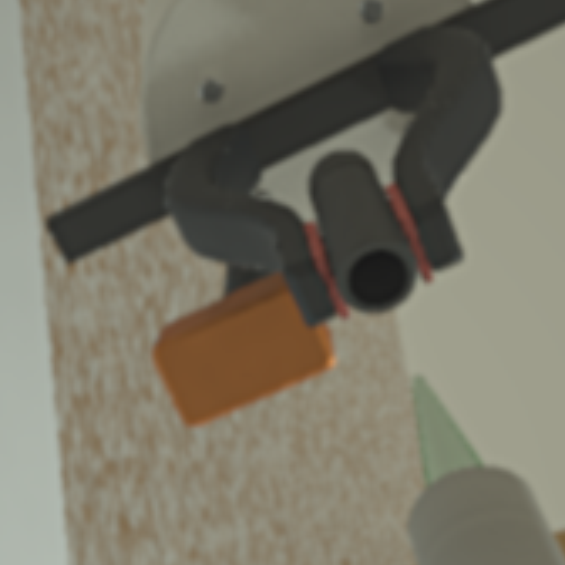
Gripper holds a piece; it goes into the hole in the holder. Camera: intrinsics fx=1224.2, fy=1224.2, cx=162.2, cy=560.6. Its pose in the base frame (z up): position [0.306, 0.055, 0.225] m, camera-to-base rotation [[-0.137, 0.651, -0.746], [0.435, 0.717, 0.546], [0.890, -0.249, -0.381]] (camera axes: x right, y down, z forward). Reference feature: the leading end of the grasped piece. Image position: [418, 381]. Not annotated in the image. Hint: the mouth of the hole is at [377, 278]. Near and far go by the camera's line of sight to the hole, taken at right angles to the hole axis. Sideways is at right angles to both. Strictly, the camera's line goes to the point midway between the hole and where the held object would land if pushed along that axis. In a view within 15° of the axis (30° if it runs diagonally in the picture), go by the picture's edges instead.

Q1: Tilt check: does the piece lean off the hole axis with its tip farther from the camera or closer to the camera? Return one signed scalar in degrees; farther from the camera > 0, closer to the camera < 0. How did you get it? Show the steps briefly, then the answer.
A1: If it were straight, the piece would be seen about 31° from end-on
It's seen about 31° from end-on
Its tail end leans 31 - 31 = 0°
Final answer: 0
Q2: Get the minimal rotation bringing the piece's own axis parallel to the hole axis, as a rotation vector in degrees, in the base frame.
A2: [0, 0, 0]
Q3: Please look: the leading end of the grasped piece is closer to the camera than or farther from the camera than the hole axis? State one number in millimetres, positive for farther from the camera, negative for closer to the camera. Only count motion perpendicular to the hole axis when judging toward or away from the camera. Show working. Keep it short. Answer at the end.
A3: Tip at [418, 381], hole at [377, 278]
Gap along the axis ≈ 28.5 mm
Pushed straight in, it lands at [382, 286]
Its miss has a component of 9.4 px farther from the camera
Scale that way ≈ 6.26 px/mm
Offset = 9.4 / 6.26 = 1.5 mm
Final answer: 1.5
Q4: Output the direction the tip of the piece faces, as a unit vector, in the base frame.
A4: [-0.98, 0.00, -0.17]
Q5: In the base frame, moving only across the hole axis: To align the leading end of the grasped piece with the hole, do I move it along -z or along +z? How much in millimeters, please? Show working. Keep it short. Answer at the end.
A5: Move right ≈ -0.2 mm, along [-0.17, 0.02, 0.99]
Move farther from the camera ≈ -1.5 mm, along [0.00, 1.00, -0.02]
z: -0.2 × 0.99 + -1.5 × -0.02 = -0.2 mm
Final answer: -z, 0.2 mm
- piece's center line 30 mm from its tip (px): [470, 515]
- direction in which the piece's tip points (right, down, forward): [-0.02, -0.60, 0.80]
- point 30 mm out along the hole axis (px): [415, 377]
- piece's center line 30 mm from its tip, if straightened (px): [469, 516]
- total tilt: 0 degrees
